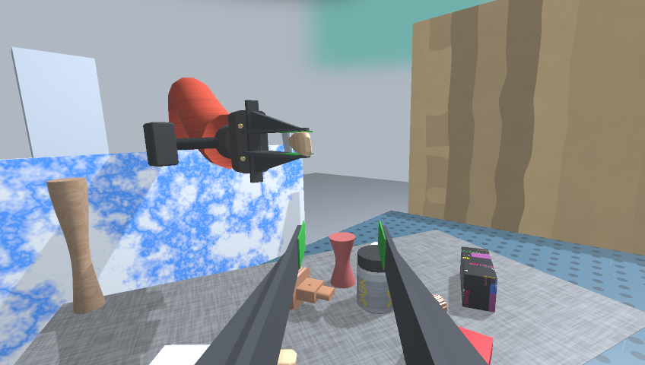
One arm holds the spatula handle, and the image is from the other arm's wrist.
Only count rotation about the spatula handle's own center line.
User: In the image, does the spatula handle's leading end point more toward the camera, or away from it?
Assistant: toward
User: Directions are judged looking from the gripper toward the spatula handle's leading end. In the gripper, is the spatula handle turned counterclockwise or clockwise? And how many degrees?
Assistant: clockwise, 6°
